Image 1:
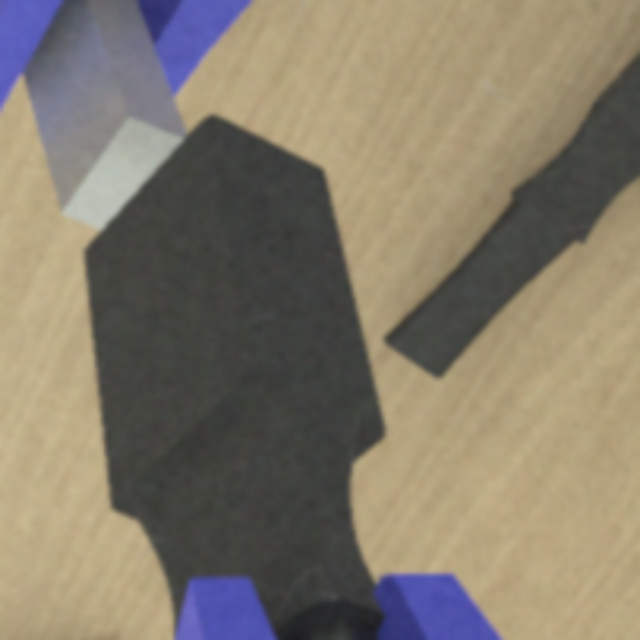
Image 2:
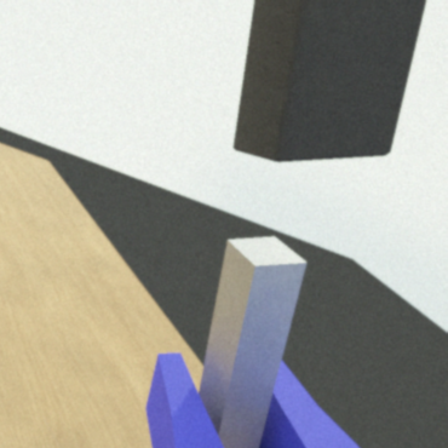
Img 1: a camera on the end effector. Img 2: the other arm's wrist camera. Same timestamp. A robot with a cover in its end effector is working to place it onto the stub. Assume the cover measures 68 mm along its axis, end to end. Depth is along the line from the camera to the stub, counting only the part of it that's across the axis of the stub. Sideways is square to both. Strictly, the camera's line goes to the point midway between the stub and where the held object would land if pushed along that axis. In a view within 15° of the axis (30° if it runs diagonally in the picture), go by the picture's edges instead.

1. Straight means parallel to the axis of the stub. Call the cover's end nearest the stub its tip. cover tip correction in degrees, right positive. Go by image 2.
-3

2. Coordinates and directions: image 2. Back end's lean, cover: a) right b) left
b

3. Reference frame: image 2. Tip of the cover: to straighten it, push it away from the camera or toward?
Away

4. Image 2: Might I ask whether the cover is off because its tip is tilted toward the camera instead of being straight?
Yes

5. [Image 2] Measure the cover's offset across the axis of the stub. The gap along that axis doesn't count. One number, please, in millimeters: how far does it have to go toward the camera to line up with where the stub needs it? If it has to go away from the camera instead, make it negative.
-4.2 mm

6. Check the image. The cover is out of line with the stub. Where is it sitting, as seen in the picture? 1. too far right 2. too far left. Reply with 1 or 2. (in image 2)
1

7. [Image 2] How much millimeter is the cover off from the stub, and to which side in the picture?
1.5 mm to the right

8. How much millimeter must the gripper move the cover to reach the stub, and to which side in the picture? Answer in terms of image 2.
1.5 mm to the left
